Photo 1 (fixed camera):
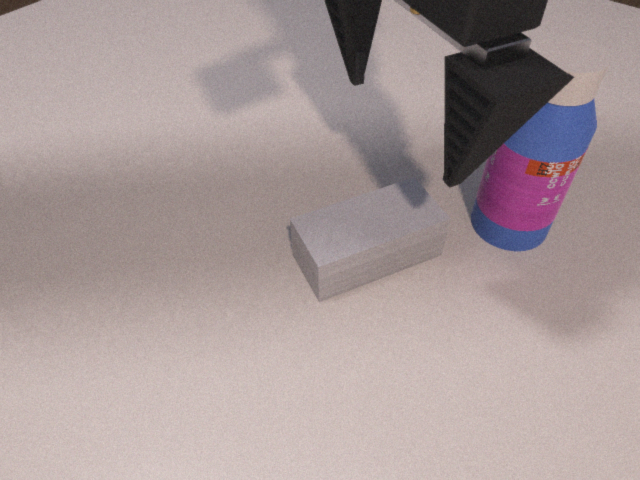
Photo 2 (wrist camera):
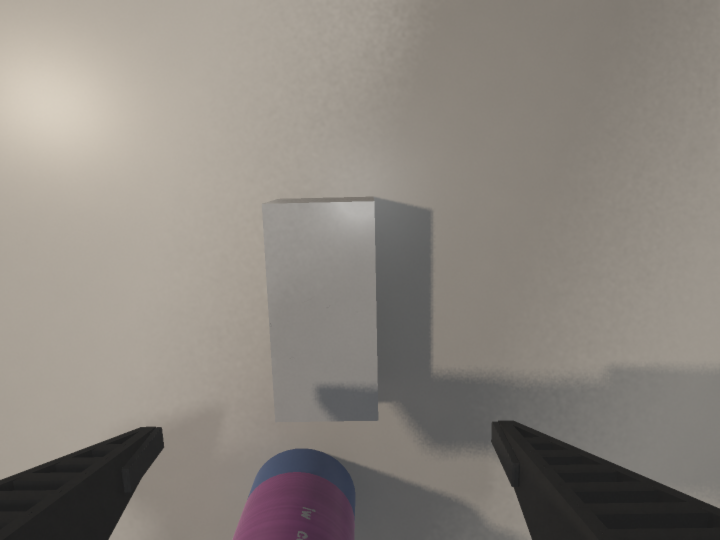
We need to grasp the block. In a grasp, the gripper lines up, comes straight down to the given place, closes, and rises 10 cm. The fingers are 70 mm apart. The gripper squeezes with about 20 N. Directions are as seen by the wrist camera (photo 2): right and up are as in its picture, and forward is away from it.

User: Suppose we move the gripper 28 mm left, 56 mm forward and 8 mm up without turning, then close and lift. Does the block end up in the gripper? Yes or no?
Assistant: No

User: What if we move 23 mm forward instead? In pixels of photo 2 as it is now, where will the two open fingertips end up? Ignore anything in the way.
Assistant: (199, 406) and (467, 402)

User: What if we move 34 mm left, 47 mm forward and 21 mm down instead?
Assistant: (111, 452) and (338, 449)
